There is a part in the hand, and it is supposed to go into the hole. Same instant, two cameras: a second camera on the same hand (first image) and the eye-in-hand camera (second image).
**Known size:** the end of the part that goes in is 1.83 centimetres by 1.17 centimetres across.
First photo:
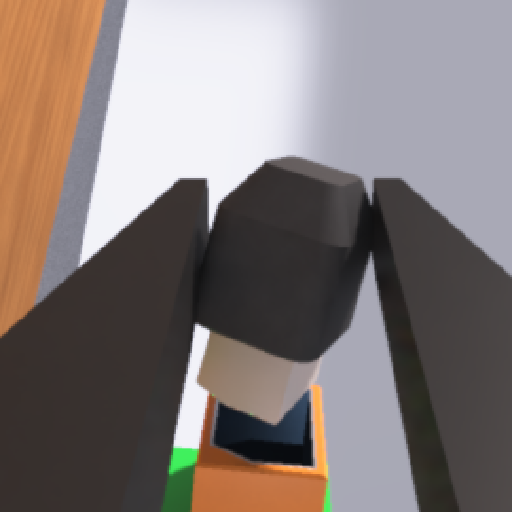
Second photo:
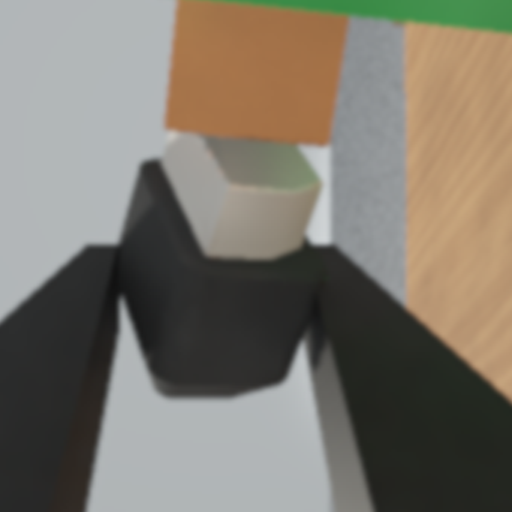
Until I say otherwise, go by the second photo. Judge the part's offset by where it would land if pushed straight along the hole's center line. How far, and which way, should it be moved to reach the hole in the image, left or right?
1.6 mm left

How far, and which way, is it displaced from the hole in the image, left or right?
1.6 mm right

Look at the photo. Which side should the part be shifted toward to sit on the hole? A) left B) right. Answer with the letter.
A

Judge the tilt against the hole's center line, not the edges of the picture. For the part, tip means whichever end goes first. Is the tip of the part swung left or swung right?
It's swung right.

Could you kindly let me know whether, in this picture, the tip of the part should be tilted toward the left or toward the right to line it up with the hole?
The tip should be tilted toward the left.

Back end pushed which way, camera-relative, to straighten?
Toward the camera.

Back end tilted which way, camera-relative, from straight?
Away from the camera.

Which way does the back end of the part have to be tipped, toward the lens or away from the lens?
Toward the lens
